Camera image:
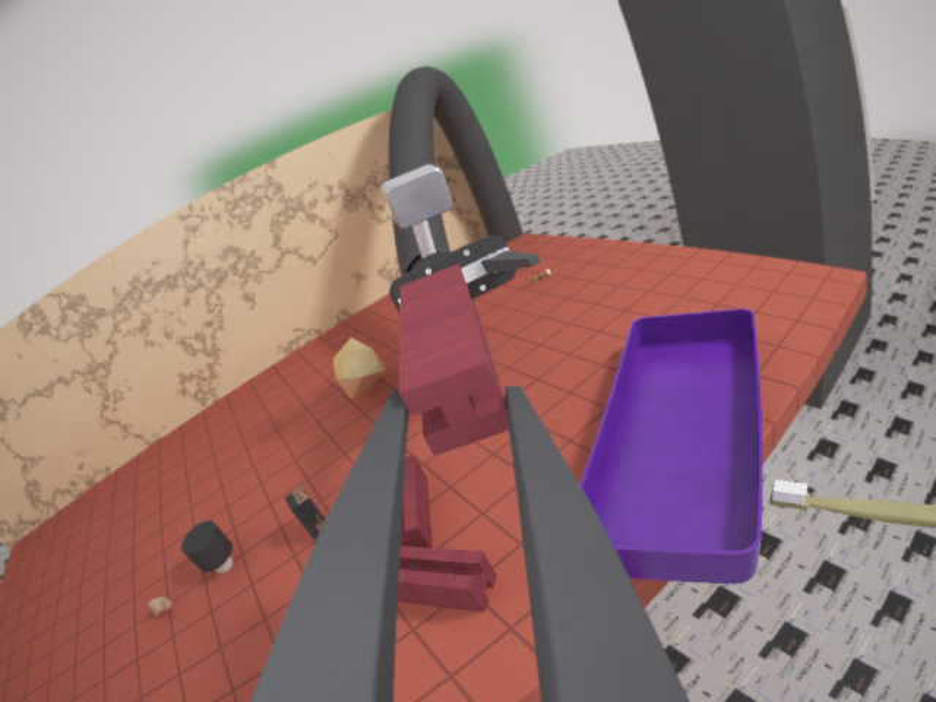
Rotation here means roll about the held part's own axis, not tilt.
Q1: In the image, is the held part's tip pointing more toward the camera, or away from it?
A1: away
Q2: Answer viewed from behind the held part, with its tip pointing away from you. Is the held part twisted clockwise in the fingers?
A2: no
